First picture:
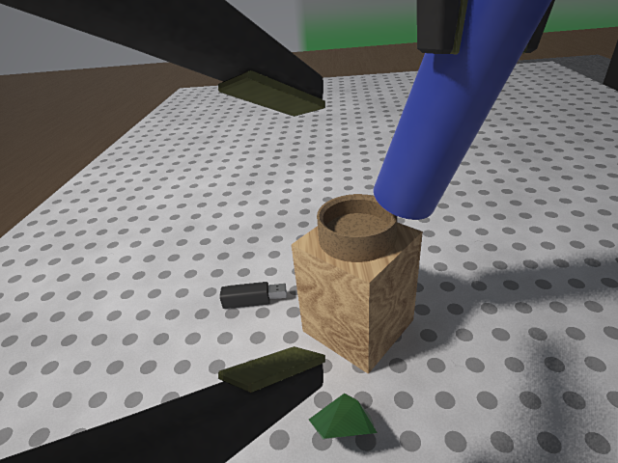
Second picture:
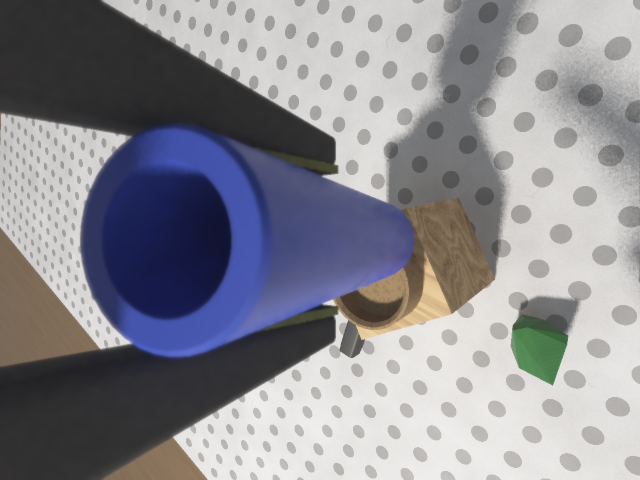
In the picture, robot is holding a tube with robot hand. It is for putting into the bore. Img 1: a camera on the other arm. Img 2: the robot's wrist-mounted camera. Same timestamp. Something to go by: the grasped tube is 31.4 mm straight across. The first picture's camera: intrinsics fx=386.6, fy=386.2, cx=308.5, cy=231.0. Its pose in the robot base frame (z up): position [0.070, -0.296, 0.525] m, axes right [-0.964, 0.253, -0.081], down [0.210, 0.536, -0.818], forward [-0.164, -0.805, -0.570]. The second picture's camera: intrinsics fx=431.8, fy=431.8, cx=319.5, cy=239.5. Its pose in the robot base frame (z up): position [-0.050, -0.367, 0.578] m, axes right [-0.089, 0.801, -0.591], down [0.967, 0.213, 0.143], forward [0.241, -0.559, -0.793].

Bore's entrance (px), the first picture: [356, 213]
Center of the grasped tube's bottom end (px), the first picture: [404, 197]
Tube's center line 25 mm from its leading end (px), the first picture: [423, 155]
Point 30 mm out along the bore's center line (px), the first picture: [355, 159]
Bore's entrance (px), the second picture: [366, 285]
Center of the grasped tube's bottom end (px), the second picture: [375, 240]
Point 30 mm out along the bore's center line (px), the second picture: [326, 302]
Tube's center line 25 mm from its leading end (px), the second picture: [359, 240]
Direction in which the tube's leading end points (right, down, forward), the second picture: [0.35, 0.00, 0.94]
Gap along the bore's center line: 7.4 mm
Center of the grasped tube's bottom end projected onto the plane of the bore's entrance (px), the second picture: [383, 237]
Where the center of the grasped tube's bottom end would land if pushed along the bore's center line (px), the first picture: [403, 210]
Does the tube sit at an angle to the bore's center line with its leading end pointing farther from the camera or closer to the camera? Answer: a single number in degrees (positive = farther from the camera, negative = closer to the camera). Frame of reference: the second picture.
18
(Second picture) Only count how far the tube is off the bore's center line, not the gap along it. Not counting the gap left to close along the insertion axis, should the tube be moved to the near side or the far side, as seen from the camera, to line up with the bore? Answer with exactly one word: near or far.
far
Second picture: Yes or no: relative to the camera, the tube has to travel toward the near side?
No
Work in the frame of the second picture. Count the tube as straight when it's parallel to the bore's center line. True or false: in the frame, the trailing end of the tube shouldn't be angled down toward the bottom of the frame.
False
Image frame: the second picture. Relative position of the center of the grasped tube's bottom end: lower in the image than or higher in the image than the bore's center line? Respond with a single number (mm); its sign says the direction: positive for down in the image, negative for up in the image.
-16.4
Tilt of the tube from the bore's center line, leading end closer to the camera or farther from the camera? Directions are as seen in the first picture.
Farther
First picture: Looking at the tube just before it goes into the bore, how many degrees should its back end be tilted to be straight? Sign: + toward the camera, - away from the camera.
-9°
